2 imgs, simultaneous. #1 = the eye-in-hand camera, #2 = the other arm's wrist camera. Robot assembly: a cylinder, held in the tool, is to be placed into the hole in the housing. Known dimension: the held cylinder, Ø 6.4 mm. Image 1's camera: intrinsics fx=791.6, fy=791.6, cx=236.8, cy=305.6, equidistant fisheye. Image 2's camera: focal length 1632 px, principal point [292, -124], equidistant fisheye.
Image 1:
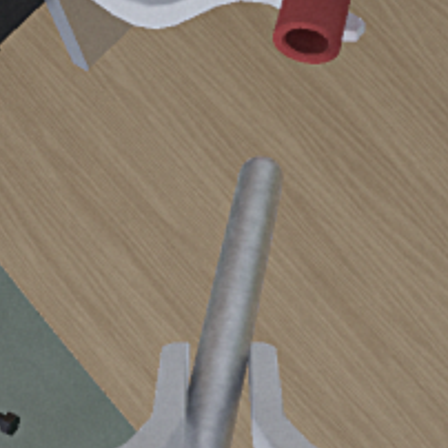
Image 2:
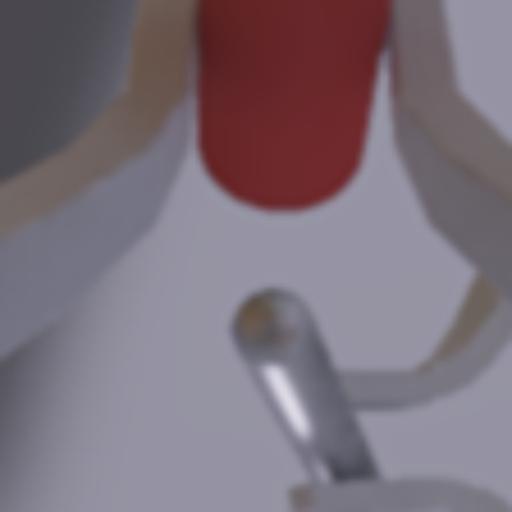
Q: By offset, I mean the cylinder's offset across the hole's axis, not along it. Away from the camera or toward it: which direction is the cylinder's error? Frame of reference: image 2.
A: Toward the camera.

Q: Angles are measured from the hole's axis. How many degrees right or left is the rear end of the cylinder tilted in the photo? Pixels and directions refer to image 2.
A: 12.3° right.

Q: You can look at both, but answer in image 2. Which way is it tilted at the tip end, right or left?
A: left

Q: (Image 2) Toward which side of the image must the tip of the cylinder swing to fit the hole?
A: Right

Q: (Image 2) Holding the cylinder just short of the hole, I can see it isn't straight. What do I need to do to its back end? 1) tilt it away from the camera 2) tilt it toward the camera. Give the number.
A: 2
